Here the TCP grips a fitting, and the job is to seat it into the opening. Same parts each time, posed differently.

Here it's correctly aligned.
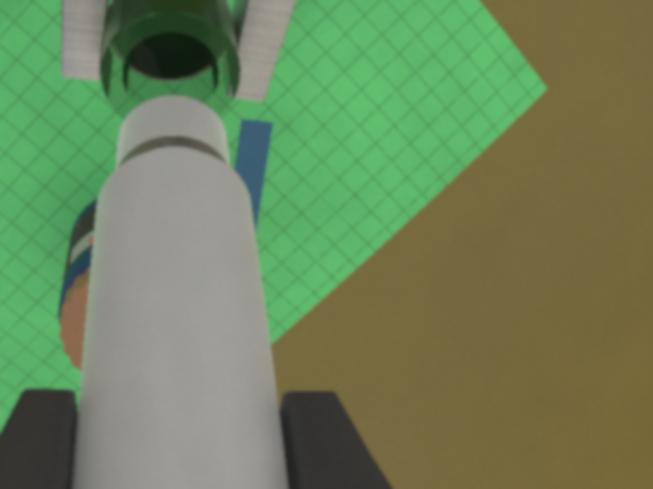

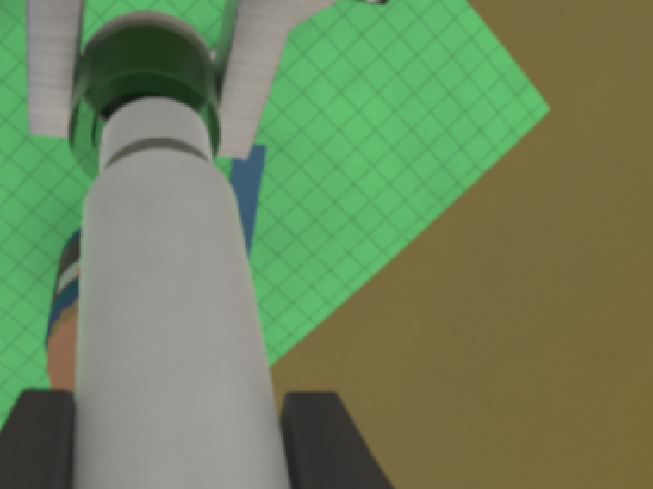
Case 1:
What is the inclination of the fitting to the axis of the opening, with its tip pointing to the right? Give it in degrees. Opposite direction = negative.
-3
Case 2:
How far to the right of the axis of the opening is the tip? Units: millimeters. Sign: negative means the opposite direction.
2
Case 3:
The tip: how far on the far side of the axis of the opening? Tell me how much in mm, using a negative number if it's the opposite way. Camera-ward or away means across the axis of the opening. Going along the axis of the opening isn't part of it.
-2
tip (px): (154, 142)
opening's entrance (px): (144, 137)

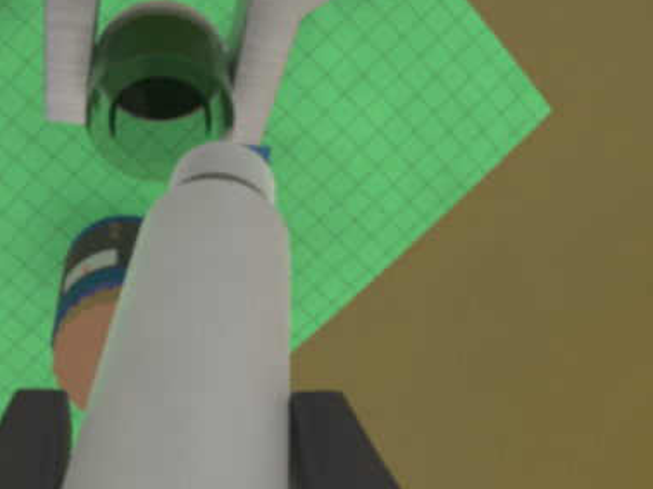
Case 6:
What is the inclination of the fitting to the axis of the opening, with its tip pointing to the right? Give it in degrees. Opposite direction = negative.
7
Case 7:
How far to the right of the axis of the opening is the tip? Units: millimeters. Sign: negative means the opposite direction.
9
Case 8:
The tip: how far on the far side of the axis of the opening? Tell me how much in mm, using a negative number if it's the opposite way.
7
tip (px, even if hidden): (223, 187)
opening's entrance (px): (160, 121)

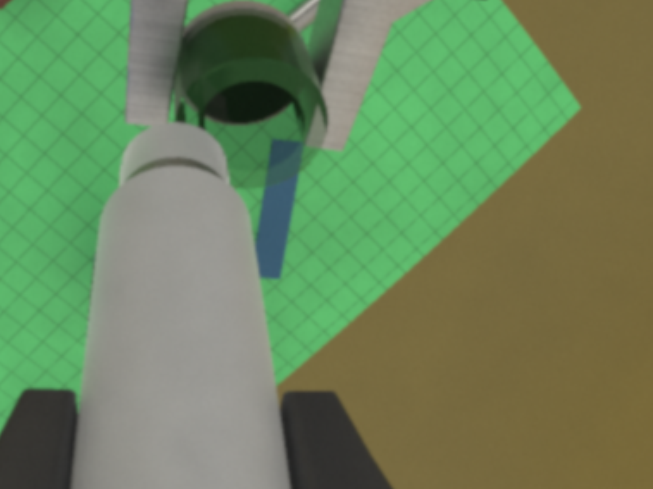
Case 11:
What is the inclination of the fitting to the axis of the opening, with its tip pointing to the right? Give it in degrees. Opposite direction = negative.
0
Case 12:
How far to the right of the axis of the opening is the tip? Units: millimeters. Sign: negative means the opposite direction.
-13
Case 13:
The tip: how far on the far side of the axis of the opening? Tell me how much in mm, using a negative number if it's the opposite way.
3
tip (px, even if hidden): (173, 167)
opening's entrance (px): (252, 127)

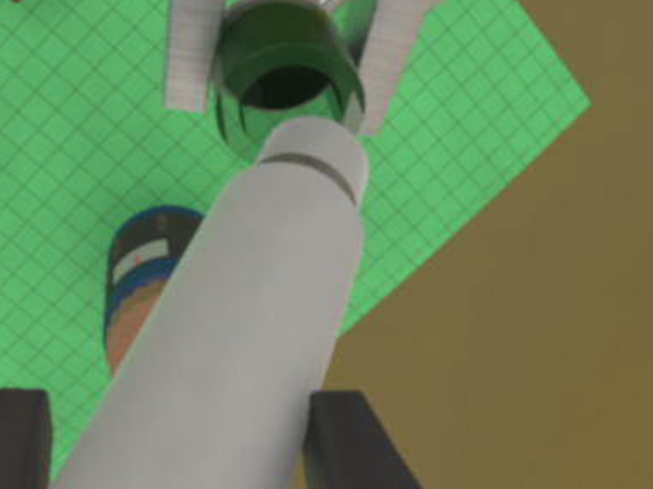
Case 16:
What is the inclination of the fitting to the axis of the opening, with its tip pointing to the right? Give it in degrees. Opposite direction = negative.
20
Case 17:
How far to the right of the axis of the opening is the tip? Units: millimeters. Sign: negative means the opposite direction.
2
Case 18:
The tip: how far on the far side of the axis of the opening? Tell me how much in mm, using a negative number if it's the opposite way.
3
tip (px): (316, 162)
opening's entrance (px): (291, 111)

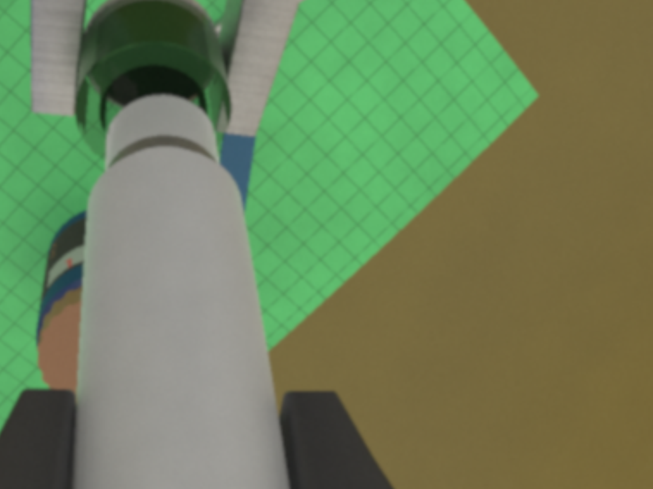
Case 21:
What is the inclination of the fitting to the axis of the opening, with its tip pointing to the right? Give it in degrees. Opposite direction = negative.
0
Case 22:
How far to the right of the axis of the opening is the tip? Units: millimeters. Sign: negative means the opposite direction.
1
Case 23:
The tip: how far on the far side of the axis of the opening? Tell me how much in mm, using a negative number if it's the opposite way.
2
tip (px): (160, 139)
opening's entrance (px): (153, 112)

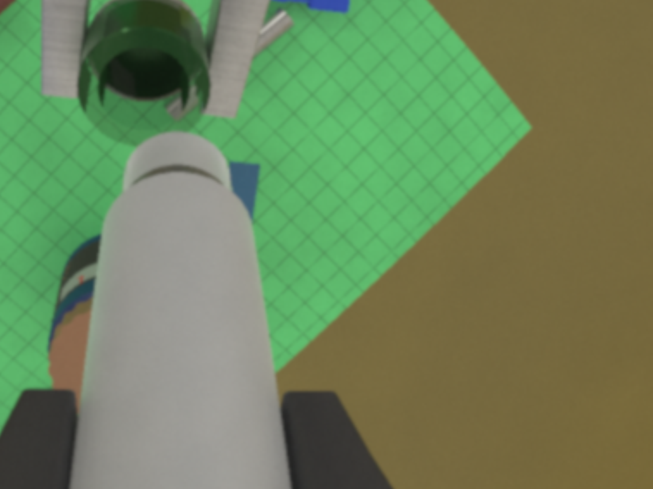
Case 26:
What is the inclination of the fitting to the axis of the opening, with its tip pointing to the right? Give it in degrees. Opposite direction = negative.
1
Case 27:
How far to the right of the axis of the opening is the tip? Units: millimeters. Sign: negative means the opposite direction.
6
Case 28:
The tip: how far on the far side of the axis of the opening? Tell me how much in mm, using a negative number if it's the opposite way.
3
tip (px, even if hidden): (176, 177)
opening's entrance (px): (143, 89)

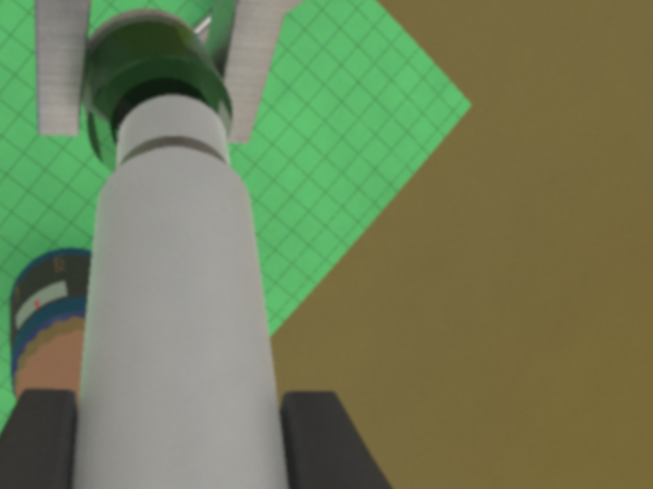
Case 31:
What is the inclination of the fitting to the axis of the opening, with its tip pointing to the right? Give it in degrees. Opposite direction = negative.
10
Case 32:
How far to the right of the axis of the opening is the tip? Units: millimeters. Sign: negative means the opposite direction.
1
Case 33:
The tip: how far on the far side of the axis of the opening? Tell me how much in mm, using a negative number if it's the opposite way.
-3
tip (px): (172, 140)
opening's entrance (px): (161, 123)
